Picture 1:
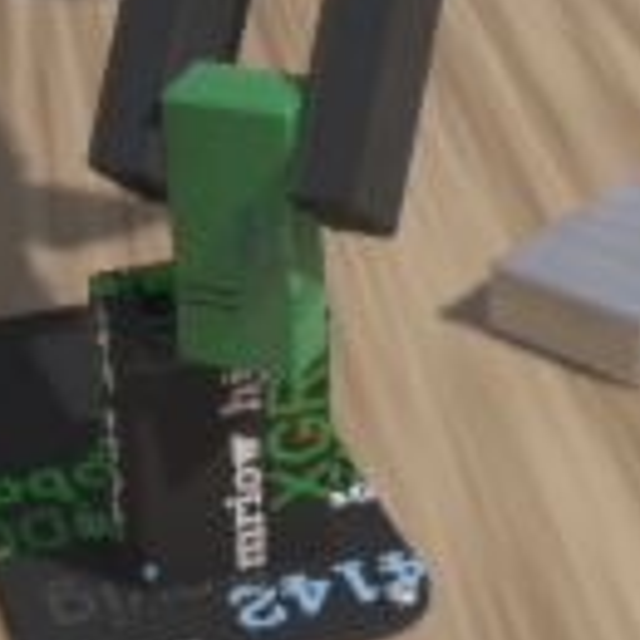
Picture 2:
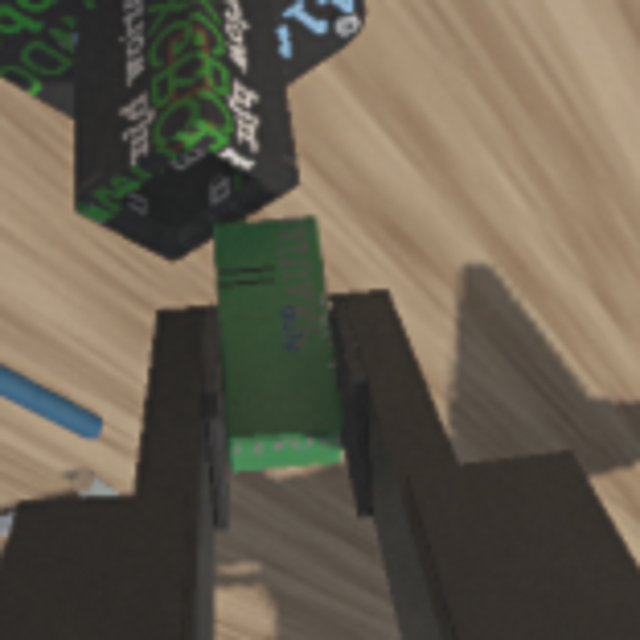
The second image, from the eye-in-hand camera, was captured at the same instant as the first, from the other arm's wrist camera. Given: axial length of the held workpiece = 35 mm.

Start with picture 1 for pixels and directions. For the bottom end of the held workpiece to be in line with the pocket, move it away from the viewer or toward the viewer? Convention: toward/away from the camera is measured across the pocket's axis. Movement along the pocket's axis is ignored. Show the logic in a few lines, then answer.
Picture 1: tip at [253, 351], pocket at [207, 295]
Picture 2: tip at [265, 236], pocket at [186, 196]
Let g be the gap along the axis, d the offset away from picture 1's camera, and s the offset to the right in picture 1
s ≈ 5.5 mm
In picture 1 it looks -7.0 mm out along the axis: 0.87 g + 0.5 d - 0.01 s = -7.0
In picture 2 it looks 6.8 mm out along the axis: 0.8 g - 0.54 d - 0.26 s = 6.8
Solving: g = 0.4 mm, d = -14.6 mm
Answer: away
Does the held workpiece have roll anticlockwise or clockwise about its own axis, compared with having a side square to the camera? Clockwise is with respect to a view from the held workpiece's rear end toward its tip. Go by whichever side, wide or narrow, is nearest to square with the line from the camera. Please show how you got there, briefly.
Across its tip, its midline runs from [199, 342] to [309, 361]
Square to the camera, that would run from [194, 354] to [312, 348]
So it's rolled about 23° clockwise
Answer: clockwise
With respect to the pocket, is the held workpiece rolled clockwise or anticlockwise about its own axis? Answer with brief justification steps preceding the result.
Across its tip, its midline runs from [199, 342] to [309, 361]
Matched to the pocket, that would run from [197, 363] to [309, 339]
So it's rolled about 40° clockwise
Answer: clockwise
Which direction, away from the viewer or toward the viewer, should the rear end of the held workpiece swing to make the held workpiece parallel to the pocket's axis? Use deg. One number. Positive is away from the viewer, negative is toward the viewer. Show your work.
If it were straight, the held workpiece would be seen about 59° from end-on
It's seen about 58° from end-on
Its rear end leans 59 - 58 = 1° toward the viewer, so its tip points away from the viewer
Answer: 1
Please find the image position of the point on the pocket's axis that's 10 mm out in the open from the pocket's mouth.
[204, 225]
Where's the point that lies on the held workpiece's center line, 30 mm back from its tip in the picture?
[241, 127]
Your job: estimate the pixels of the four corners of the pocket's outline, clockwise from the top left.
[131, 285], [256, 263], [283, 304], [155, 328]
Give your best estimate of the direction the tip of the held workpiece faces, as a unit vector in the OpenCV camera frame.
[0.02, 0.85, 0.53]
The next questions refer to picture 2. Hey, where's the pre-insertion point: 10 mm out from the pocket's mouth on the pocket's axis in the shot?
[190, 254]
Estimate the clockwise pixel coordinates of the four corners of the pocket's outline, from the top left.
[117, 207], [201, 151], [256, 185], [173, 237]
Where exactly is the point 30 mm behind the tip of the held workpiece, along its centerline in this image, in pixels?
[282, 418]
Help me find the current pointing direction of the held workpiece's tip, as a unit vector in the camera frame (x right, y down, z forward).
[-0.03, -0.75, 0.66]
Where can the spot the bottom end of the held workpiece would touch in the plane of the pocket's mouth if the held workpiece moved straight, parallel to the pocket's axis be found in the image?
[265, 234]
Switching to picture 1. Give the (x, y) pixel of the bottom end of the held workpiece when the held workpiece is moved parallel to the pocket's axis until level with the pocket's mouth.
[254, 354]
